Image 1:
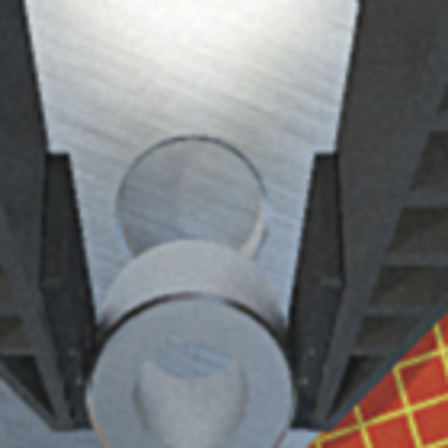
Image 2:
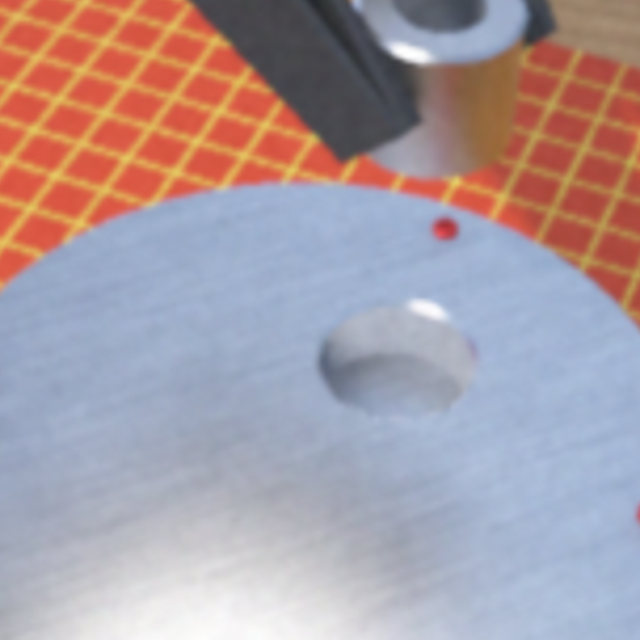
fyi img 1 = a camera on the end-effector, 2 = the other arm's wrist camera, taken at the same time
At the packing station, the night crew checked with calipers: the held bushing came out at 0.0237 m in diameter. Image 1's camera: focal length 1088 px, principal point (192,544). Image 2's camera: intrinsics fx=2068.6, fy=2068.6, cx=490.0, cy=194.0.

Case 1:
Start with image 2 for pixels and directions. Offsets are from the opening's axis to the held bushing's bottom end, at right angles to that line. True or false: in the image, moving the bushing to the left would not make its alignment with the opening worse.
True
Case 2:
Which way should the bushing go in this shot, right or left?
It should go left.
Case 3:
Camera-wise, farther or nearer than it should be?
Nearer
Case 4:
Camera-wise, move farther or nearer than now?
Farther
